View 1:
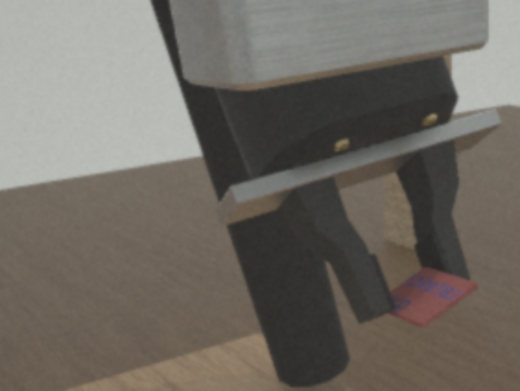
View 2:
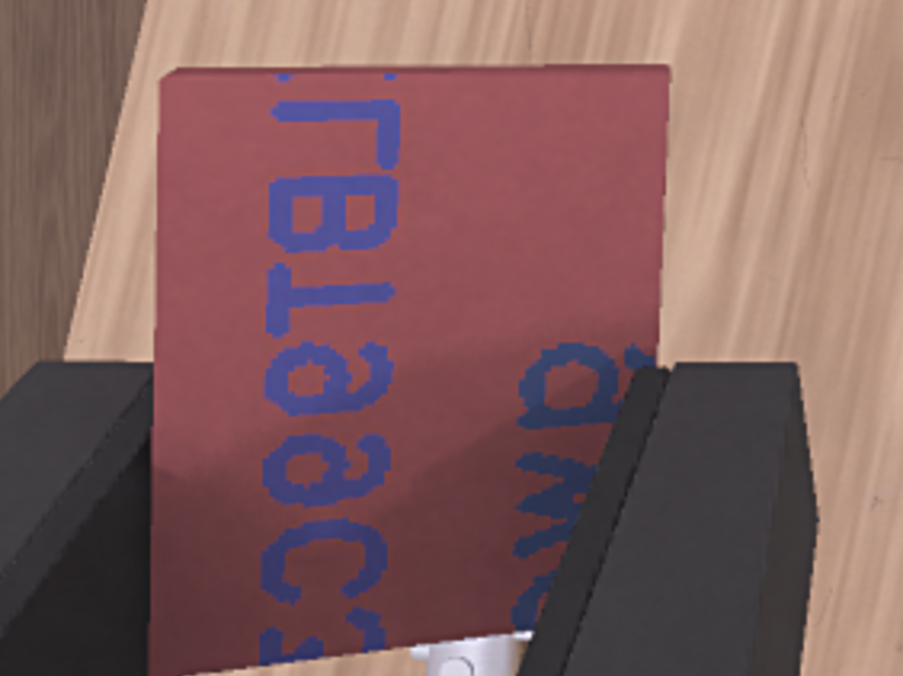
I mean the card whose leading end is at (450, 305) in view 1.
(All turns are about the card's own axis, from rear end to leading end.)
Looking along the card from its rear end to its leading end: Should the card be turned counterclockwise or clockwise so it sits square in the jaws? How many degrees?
Counterclockwise, 16 degrees
